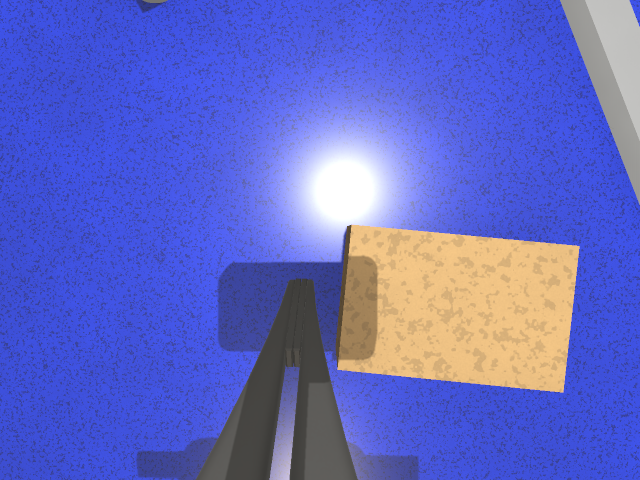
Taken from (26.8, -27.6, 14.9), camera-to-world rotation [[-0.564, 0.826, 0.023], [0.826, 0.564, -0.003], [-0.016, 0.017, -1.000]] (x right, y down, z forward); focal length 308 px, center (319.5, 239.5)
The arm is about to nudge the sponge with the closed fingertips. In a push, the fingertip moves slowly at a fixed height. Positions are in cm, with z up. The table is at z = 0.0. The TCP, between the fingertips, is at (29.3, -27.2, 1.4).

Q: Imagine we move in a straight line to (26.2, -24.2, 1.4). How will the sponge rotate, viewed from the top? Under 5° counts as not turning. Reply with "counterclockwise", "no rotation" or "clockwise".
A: clockwise
